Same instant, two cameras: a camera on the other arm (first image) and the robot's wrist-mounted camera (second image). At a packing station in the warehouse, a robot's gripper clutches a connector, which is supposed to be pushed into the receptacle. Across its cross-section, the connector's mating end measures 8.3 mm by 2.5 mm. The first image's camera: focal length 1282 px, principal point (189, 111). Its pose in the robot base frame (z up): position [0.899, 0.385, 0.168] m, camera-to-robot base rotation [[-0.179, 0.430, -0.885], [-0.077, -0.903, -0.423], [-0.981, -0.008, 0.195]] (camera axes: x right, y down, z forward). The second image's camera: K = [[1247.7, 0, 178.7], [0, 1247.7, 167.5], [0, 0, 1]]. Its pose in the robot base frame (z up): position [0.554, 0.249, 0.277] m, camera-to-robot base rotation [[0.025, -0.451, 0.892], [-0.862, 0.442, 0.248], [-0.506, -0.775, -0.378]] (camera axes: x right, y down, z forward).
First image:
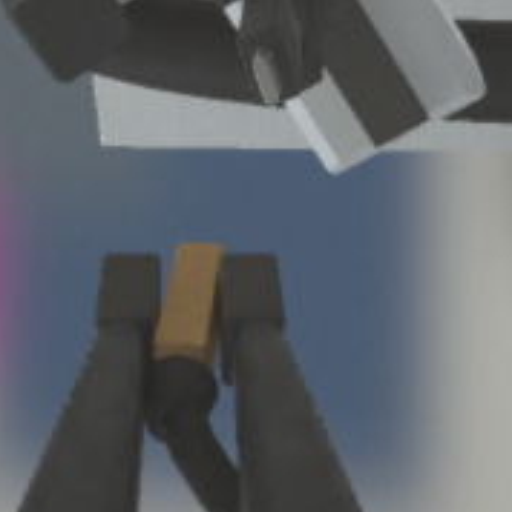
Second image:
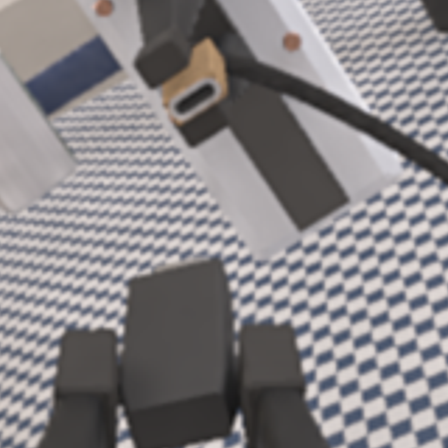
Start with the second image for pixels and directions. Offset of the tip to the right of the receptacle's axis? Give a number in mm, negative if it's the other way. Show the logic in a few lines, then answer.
Tip at (180, 267), receptacle at (194, 98)
Gap along the axis ≈ 56.0 mm
Pushed straight in, it lands at (179, 142)
Its miss has a component of 17.1 px left
Scale that way ≈ 5.35 px/mm
Offset = 17.1 / 5.35 = 3.2 mm
Answer: -3.2
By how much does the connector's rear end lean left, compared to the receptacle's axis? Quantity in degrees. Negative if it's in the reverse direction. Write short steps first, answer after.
Tip at (180, 267)
30 mm back along its center line: (179, 371)
If it were straight, that would be at (182, 369)
The difference has a component of 3.0 px left
At about 8.11 px/mm, that's 3.0 / 8.11 = 0.4 mm
Its rear end leans asin(0.4 / 30) = 1° that way, so its tip points right
Answer: 1
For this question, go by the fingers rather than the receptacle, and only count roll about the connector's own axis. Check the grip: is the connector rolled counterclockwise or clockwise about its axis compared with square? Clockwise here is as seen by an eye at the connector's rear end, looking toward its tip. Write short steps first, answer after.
Across its tip, its midline runs from (153, 273) to (208, 261)
Square in the fingers, that would run from (152, 268) to (209, 267)
So it's rolled about 13° counterclockwise
Answer: counterclockwise
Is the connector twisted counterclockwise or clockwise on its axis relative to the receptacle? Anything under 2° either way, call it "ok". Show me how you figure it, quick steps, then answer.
Across its tip, its midline runs from (153, 273) to (208, 261)
Matched to the receptacle, that would run from (157, 281) to (204, 253)
So it's rolled about 19° clockwise
Answer: clockwise
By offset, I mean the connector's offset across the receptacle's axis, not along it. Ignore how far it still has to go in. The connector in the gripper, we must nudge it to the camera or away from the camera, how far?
To the camera, 8.5 mm.
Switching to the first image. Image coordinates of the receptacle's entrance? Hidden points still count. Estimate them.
(200, 282)
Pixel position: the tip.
(265, 81)
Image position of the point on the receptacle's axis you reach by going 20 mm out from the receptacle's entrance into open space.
(213, 214)
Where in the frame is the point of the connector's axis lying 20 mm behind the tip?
(271, 43)
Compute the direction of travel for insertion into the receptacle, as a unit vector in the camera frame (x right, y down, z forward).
[-0.10, 0.35, -0.93]
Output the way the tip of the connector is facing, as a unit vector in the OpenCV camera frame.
[-0.10, 0.36, -0.93]
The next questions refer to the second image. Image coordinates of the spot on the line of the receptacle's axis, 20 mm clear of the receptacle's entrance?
(196, 133)
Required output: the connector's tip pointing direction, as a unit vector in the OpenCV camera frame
[0.01, -0.35, 0.94]
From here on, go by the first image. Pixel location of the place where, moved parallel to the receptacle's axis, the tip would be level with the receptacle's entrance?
(245, 232)
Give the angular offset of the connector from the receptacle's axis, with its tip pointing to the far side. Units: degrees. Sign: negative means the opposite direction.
1
